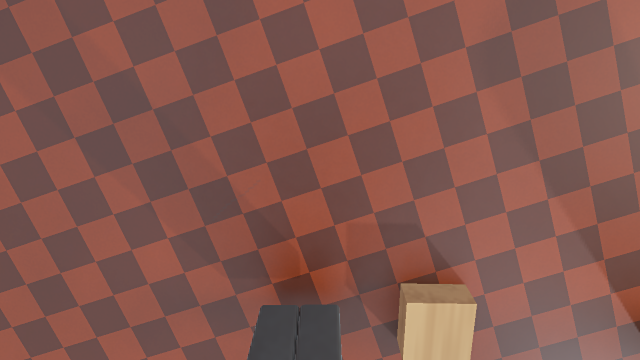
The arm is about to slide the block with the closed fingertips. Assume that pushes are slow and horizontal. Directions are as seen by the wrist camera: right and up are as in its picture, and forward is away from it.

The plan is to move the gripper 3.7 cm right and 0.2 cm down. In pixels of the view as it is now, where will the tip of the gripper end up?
(412, 324)

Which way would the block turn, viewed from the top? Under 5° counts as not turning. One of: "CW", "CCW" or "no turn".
no turn
